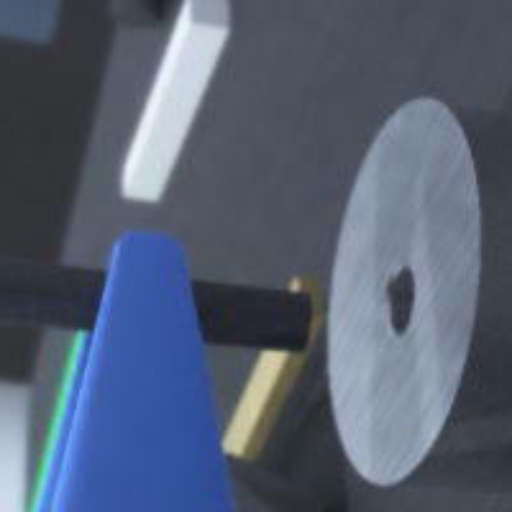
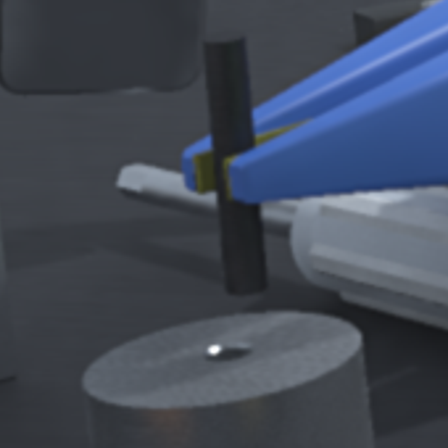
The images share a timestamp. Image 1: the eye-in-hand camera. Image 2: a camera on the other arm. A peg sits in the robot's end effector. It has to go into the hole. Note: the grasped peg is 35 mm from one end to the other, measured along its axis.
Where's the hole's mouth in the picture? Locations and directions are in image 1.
(399, 300)
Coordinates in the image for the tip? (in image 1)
(304, 322)
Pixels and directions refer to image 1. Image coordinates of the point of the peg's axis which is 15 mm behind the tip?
(150, 306)
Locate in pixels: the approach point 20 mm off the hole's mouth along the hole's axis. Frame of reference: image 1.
(199, 274)
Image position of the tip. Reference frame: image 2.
(246, 287)
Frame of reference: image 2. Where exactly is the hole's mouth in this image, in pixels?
(228, 352)
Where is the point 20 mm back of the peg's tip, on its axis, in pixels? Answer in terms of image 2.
(233, 145)
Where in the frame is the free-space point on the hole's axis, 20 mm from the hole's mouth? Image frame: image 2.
(211, 208)
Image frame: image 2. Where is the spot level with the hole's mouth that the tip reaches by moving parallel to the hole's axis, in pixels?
(254, 350)
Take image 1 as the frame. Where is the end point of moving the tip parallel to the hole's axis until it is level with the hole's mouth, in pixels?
(389, 333)
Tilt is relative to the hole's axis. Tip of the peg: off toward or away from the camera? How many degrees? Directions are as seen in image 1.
Toward, 5°
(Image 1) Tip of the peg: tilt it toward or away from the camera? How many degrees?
Away, 5°
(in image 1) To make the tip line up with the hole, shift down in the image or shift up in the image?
up
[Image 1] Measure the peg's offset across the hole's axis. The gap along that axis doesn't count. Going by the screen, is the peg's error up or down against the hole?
The error is down on the screen.
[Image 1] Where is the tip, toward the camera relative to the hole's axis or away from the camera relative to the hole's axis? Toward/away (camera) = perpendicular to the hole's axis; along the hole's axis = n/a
away
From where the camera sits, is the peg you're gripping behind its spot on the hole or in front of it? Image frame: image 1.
Behind
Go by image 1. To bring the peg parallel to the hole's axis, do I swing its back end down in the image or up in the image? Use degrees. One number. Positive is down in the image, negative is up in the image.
-1
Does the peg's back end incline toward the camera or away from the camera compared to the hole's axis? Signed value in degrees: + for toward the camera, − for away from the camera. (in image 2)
5
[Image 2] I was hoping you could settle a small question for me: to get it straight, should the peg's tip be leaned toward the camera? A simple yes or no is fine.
Yes
